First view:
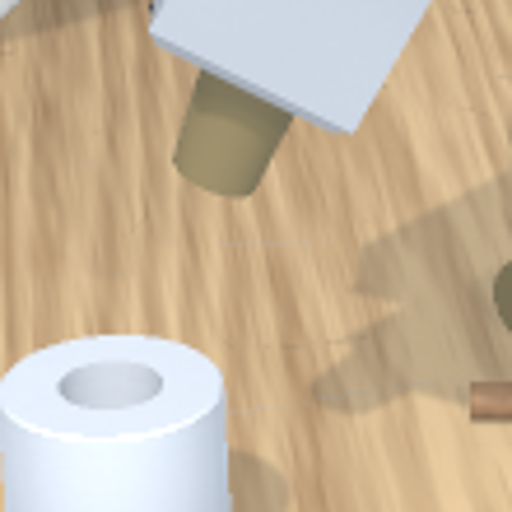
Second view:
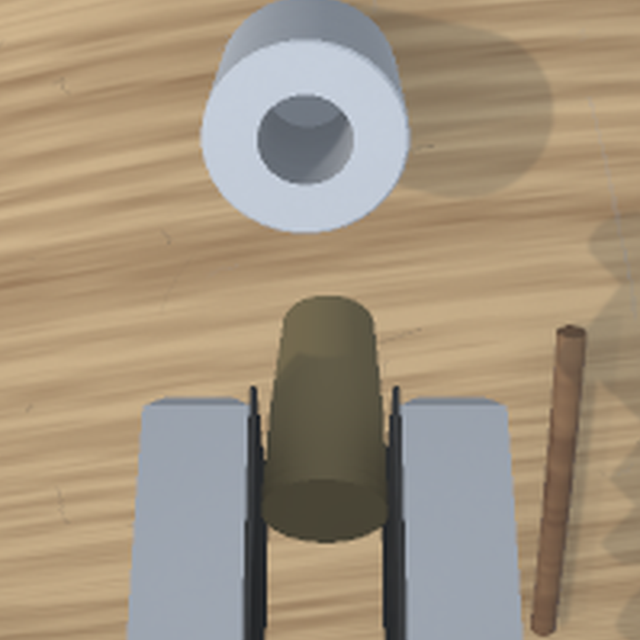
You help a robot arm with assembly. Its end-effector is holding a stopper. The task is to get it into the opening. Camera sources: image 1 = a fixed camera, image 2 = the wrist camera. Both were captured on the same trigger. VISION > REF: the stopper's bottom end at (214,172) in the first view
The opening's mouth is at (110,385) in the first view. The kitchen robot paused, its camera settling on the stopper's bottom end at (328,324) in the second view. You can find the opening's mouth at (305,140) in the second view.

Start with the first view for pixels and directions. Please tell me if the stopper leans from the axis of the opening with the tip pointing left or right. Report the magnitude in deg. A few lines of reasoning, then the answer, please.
Tip at (214,172)
10 mm back along its center line: (246,94)
If it were straight, that would be at (210,87)
The difference has a component of 35.6 px right
At about 9.41 px/mm, that's 35.6 / 9.41 = 3.8 mm
Its back end leans asin(3.8 / 10) = 22° that way, so its tip points left
Answer: 22° left

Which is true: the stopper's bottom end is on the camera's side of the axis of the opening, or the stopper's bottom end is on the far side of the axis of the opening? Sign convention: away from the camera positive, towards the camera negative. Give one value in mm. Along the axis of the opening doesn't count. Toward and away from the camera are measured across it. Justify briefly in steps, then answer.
The first view: tip at (214,172), opening at (110,385)
The second view: tip at (328,324), opening at (305,140)
Let g be the gap along the axis, d the offset away from the first view's camera, and s the offset to the right in the first view
s ≈ 12.4 mm
In the first view it looks 22.1 mm out along the axis: 0.89 g + 0.46 d - 0.01 s = 22.1
In the second view it looks 3.3 mm across the axis (right is positive): 0.99 d + 0.15 s = 3.3
Solving: g = 24.2 mm, d = 1.5 mm
Answer: +1.5
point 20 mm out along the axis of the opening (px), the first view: (101,220)
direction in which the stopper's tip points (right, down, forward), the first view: [-0.37, 0.81, 0.46]
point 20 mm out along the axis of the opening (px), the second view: (302,202)
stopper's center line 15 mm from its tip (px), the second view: (325,443)
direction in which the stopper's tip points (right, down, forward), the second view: [0.02, -0.88, 0.48]
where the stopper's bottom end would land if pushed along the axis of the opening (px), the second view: (328,232)
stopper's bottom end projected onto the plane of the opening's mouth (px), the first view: (223,373)
